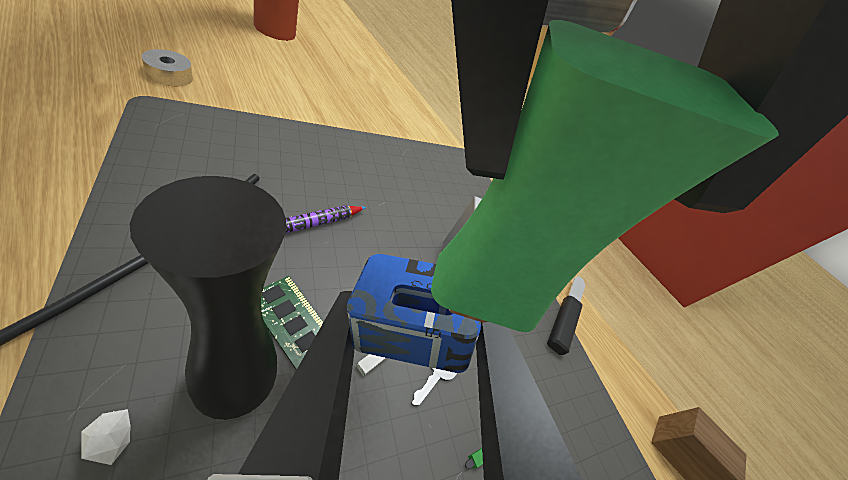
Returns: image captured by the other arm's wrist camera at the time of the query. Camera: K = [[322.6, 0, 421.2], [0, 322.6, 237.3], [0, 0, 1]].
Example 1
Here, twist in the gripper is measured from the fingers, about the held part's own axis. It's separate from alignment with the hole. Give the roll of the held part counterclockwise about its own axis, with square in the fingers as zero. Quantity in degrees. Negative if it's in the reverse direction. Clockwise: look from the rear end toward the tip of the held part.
-1
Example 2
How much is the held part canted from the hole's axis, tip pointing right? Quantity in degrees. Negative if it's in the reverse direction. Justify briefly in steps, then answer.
Tip at (467, 311)
30 mm back along its center line: (545, 211)
If it were straight, that would be at (501, 181)
The difference has a component of 45.1 px right
At about 7.6 px/mm, that's 45.1 / 7.6 = 5.9 mm
Its rear end leans asin(5.9 / 30) = 11° that way, so its tip points left
Answer: -11
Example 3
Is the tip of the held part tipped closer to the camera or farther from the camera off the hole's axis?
Farther
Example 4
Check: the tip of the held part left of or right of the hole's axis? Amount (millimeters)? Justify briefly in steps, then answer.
Tip at (467, 311), hole at (423, 299)
Gap along the axis ≈ 8.6 mm
Pushed straight in, it lands at (461, 335)
Its miss has a component of 43.5 px right
Scale that way ≈ 4.4 px/mm
Offset = 43.5 / 4.4 = 9.9 mm
Answer: 9.9 mm right
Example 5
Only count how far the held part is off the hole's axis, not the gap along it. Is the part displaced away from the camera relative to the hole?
No
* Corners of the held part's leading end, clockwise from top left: (450, 299), (486, 311), (485, 323), (448, 311)
